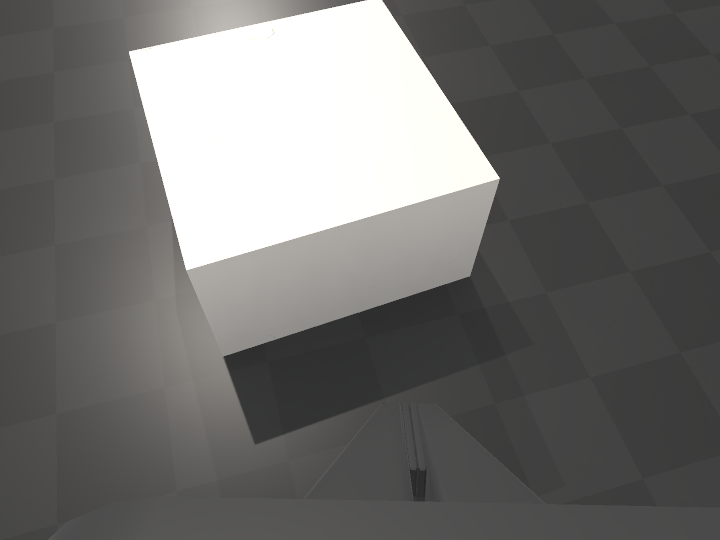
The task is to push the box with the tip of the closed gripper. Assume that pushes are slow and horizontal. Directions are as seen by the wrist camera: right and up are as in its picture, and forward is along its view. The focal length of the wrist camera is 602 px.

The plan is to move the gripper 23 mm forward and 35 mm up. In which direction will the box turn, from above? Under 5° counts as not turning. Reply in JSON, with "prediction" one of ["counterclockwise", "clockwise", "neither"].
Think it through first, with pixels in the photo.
The push goes from [408, 414] to [400, 241].
In the photo, it goes mostly up.
The center of mass is at [305, 167]. Projected to the push's height, it's at [306, 180].
The push's line passes right of the center of mass.
Pushing up, right of the center of mass, turns it counterclockwise.
Answer: {"prediction": "counterclockwise"}
